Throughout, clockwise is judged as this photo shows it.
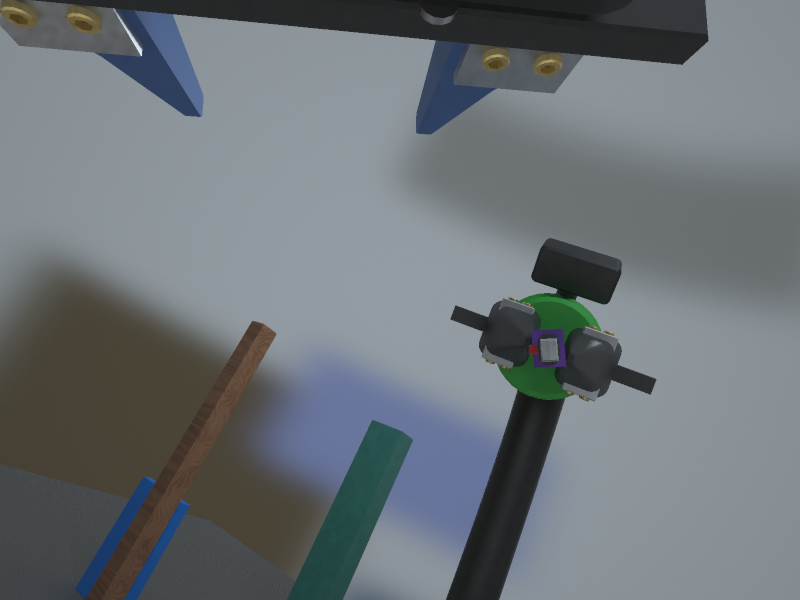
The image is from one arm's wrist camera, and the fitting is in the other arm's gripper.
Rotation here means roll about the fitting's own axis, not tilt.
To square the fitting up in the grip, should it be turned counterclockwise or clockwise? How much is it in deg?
clockwise, 24°
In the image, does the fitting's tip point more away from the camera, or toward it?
toward
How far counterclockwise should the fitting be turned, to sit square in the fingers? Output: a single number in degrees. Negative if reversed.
-24
